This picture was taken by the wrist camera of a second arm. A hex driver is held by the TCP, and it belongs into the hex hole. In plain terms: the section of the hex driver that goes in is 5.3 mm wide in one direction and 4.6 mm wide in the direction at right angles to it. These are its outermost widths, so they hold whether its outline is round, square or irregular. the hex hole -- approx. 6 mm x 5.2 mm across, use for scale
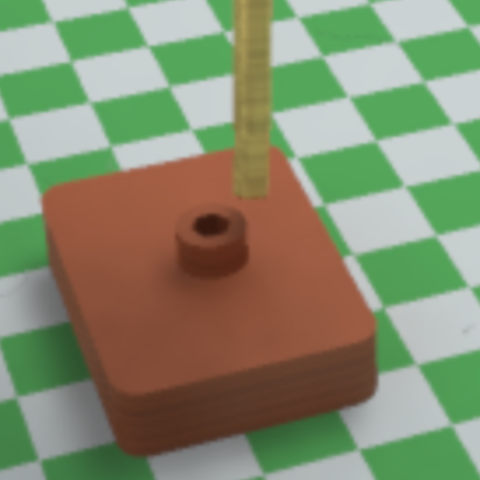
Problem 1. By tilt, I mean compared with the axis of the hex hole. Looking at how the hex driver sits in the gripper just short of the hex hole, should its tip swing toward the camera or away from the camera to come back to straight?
Its tip should swing 14.3° away from the camera.
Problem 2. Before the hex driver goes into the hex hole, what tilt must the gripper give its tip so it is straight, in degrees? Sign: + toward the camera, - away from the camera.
-14.3°
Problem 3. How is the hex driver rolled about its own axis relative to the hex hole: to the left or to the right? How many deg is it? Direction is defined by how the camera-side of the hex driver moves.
Can't tell exactly from this view: probably between 27.0° left and 10.0° right. A closer look or another angle would help.
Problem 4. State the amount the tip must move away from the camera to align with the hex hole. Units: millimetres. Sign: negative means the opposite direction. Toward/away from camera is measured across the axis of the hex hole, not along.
-1.4
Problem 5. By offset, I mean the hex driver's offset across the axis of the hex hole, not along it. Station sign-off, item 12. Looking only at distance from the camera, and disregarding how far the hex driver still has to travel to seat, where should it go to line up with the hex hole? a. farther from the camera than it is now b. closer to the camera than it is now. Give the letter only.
b
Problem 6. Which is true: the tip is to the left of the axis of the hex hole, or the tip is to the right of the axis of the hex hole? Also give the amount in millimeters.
6.0 mm right
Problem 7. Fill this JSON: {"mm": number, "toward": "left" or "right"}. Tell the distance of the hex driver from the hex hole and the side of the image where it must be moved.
{"mm": 6.0, "toward": "left"}
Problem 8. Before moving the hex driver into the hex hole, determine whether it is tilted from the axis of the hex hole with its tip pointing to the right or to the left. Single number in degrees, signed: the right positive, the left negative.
-3.8
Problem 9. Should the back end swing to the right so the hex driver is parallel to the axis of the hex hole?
No
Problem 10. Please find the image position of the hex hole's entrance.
(210, 225)
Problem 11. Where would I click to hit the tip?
(251, 194)
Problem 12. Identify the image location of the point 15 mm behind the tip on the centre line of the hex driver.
(252, 94)
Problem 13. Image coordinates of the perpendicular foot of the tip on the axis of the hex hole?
(209, 203)
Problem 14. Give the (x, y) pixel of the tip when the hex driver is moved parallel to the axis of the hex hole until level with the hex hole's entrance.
(252, 216)
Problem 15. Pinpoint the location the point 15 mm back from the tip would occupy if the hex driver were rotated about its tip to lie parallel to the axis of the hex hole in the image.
(246, 107)
